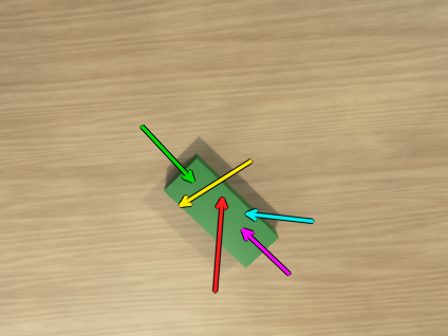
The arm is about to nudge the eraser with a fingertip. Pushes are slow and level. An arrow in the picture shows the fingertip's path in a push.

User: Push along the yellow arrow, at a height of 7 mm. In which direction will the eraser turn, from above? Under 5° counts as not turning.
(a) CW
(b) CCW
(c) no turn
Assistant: b
